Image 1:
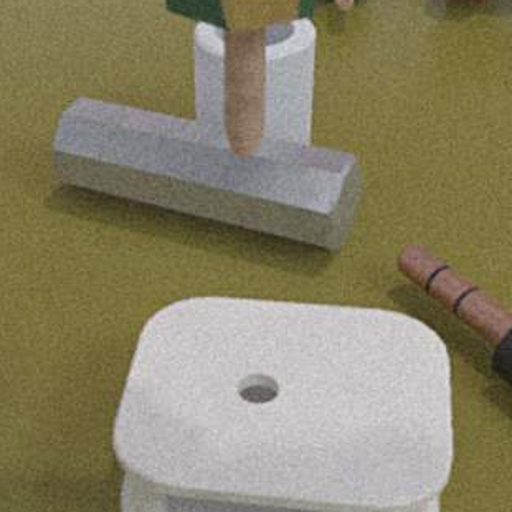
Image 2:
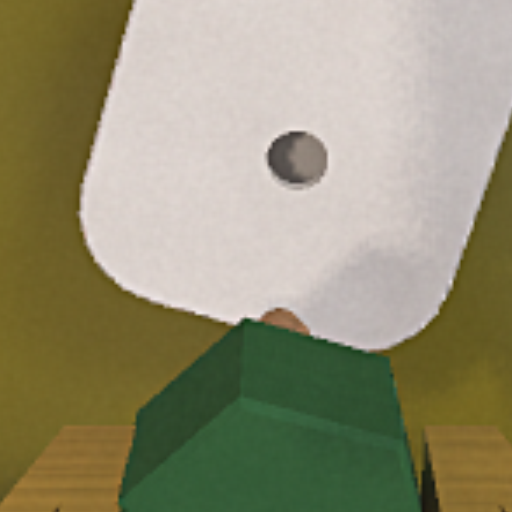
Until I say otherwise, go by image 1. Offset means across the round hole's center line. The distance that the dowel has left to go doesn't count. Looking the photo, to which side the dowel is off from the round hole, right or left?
Left
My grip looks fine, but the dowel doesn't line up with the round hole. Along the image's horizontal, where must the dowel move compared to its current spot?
To the right of it.
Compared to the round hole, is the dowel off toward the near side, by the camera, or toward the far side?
Toward the far side, 1.4 mm.
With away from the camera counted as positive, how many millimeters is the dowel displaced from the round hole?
1.4 mm
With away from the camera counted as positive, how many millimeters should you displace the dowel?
-1.4 mm
